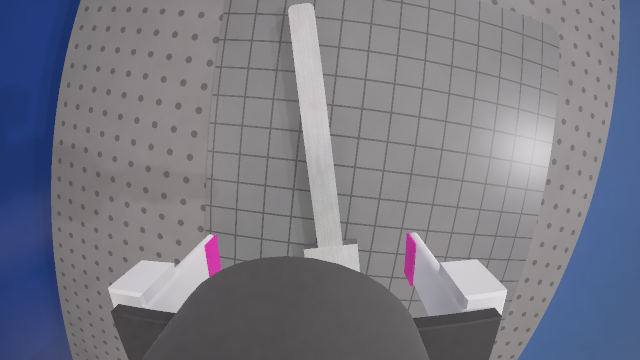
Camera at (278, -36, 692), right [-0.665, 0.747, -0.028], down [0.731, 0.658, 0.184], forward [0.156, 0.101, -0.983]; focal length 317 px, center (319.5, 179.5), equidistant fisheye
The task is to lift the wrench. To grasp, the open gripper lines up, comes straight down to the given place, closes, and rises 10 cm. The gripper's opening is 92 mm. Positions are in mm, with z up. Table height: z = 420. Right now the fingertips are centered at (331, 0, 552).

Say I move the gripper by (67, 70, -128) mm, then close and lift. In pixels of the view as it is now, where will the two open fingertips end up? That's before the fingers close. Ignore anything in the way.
(279, 291) and (374, 290)

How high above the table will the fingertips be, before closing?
4 mm

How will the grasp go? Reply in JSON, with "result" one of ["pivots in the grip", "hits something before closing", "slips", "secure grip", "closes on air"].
{"result": "pivots in the grip"}
